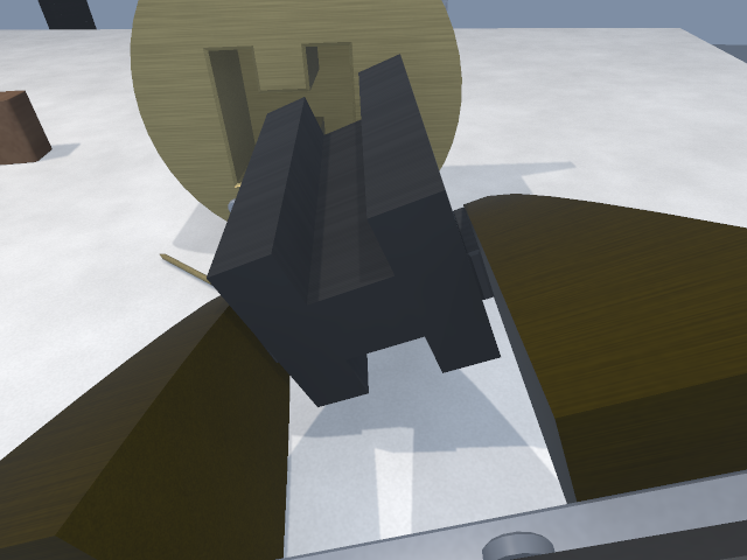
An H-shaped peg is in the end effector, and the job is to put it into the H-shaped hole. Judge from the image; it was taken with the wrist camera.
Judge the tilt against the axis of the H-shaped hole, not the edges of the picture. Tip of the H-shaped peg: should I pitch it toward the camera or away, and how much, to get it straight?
Away, 4°
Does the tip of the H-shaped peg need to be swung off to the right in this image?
Yes.
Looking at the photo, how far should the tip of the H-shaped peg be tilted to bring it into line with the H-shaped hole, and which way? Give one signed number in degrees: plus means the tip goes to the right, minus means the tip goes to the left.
3°
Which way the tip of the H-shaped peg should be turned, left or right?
It should be turned to the right.
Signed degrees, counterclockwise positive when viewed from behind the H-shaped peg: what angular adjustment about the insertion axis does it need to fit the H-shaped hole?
-20
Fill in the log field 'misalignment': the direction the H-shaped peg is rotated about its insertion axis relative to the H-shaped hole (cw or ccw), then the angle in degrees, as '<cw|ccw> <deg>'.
ccw 20
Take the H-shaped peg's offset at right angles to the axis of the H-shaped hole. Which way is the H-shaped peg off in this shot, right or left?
It's off to the right.
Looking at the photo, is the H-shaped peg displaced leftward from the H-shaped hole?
No
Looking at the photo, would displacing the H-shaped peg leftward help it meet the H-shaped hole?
Yes
